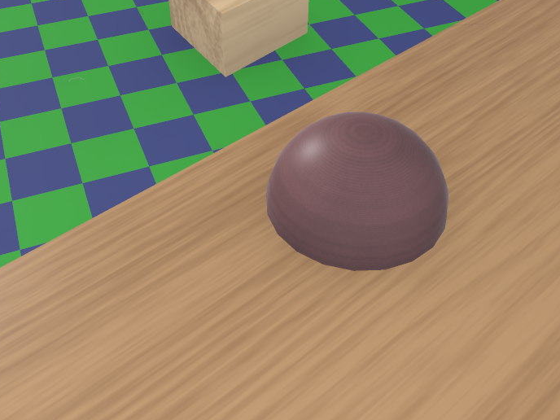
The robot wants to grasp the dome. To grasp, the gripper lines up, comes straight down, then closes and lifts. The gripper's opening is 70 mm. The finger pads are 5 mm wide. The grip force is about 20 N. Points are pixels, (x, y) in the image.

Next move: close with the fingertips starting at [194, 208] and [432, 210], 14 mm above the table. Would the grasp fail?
Yes.
